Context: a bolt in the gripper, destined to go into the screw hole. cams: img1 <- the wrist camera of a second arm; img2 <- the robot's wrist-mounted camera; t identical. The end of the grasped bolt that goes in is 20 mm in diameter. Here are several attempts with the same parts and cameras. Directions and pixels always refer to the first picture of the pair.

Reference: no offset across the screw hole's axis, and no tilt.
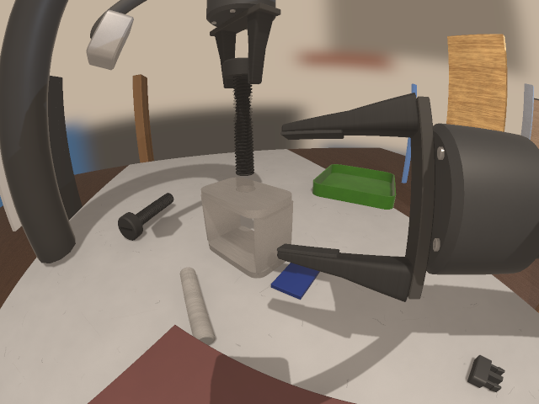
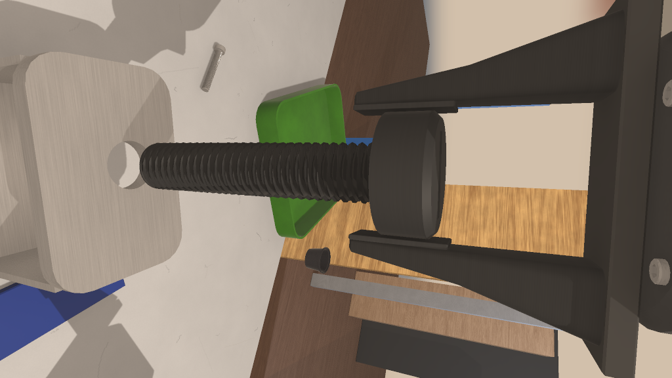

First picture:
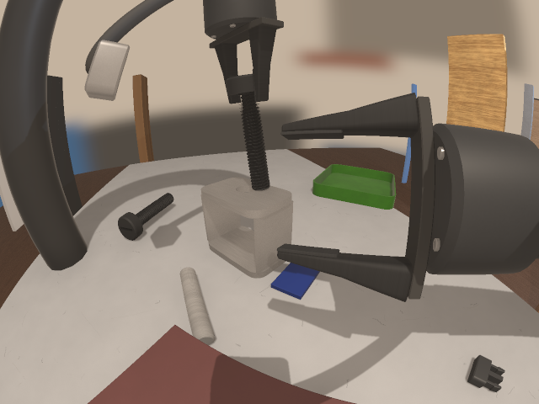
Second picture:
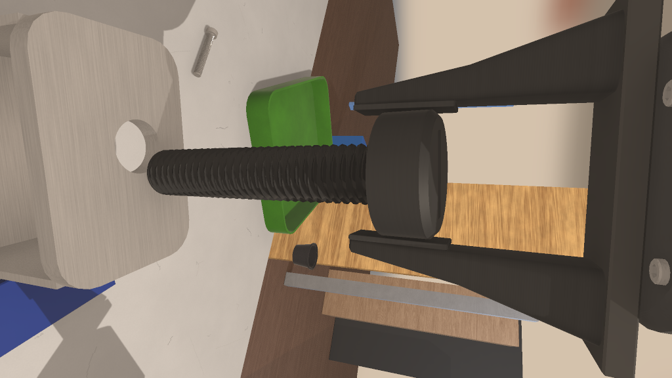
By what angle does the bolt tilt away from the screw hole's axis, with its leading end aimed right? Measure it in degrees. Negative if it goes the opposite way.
+7
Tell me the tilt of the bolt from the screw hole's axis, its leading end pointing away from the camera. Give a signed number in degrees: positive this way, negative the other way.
+3
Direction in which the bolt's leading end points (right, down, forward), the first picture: [0.12, 0.88, 0.45]

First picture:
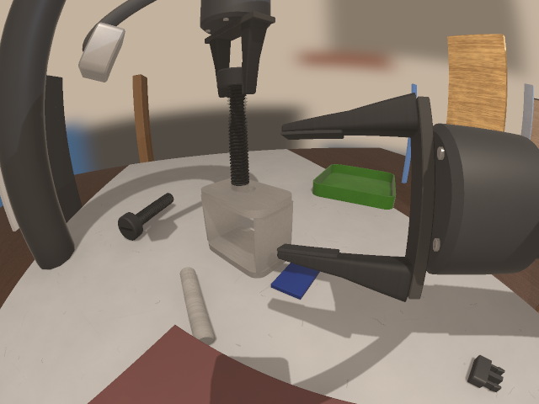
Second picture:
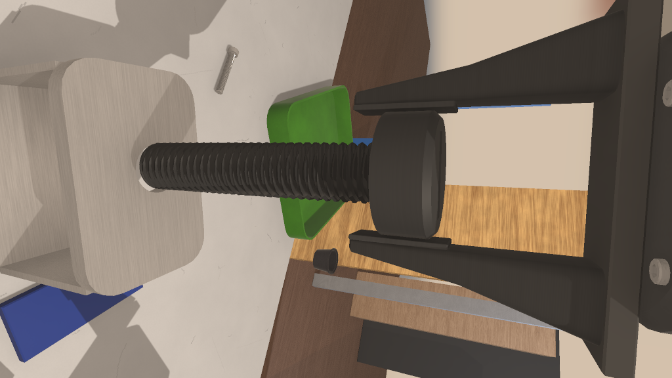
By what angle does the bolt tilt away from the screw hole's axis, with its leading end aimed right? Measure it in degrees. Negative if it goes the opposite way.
0
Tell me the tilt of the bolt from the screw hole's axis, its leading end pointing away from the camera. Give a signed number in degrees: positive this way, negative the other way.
0
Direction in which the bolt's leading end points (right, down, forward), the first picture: [0.01, 0.92, 0.40]

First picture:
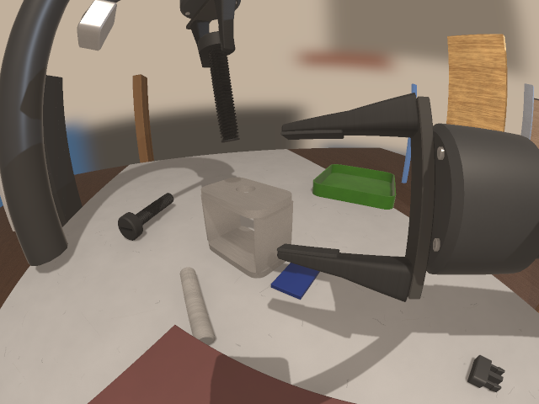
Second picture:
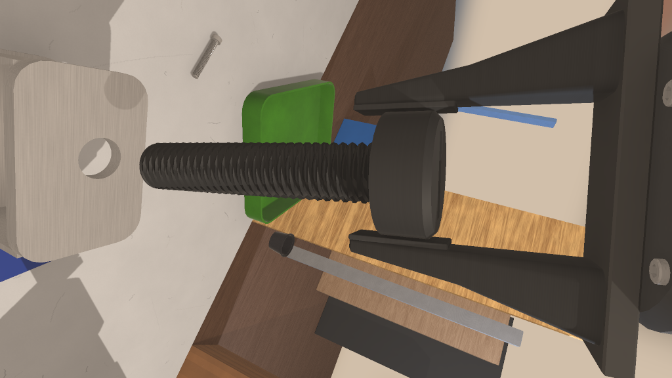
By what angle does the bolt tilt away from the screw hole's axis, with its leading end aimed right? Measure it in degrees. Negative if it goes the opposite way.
+7
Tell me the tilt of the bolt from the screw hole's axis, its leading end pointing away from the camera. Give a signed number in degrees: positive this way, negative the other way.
-10
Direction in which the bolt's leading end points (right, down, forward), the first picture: [0.15, 0.96, 0.25]

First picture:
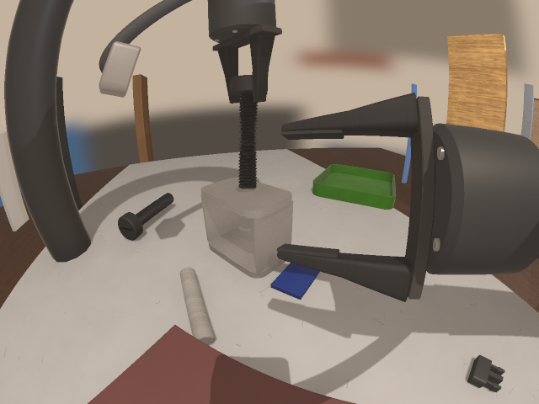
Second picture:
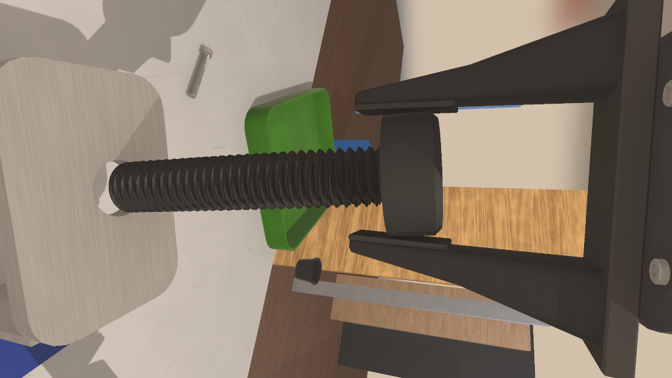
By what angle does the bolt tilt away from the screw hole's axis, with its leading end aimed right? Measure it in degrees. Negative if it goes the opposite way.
-2
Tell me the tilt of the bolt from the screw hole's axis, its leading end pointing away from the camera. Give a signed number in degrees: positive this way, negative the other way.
-6
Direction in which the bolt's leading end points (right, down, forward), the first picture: [-0.02, 0.96, 0.29]

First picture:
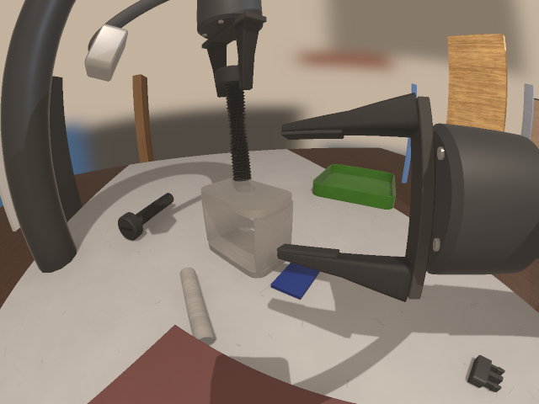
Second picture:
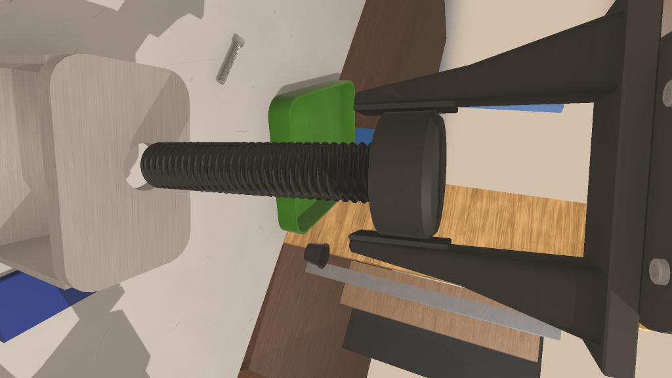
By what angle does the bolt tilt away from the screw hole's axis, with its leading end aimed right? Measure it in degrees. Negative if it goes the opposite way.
+3
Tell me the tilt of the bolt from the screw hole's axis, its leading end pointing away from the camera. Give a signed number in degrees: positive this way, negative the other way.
-5
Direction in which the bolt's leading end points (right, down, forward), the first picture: [0.07, 0.94, 0.33]
